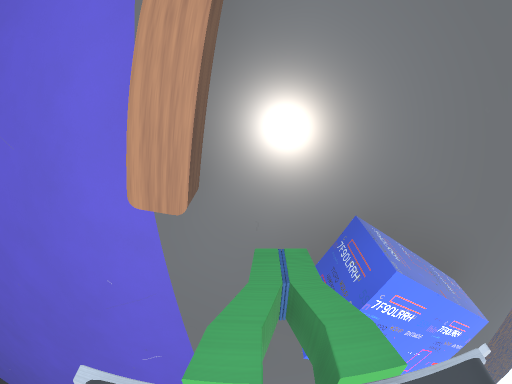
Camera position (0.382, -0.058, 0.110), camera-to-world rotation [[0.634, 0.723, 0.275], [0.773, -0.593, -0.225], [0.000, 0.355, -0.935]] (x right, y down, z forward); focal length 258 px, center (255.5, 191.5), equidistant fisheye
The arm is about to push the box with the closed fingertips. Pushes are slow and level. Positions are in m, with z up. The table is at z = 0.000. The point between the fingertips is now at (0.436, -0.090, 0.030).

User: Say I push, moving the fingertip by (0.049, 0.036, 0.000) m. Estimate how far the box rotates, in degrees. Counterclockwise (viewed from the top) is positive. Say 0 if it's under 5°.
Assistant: -15

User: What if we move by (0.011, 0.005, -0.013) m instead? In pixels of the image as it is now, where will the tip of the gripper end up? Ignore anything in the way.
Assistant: (301, 258)

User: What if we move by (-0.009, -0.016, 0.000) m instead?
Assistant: (232, 273)

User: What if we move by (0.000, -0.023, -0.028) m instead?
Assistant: (239, 256)

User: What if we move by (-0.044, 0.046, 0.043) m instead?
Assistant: (369, 97)

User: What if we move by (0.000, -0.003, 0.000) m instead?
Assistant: (273, 271)

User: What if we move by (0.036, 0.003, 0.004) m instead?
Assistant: (332, 314)
